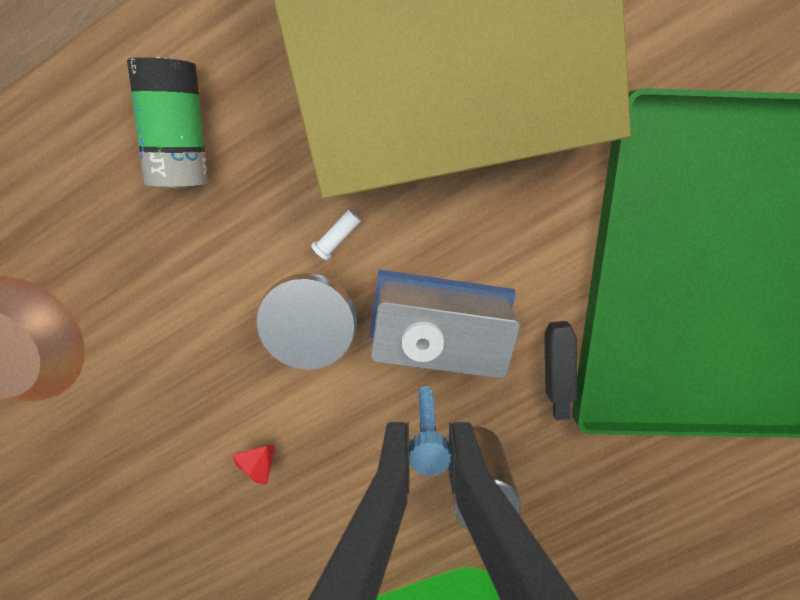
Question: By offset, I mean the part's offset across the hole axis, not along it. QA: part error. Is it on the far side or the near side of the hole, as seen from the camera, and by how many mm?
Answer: Far side, 5.9 mm
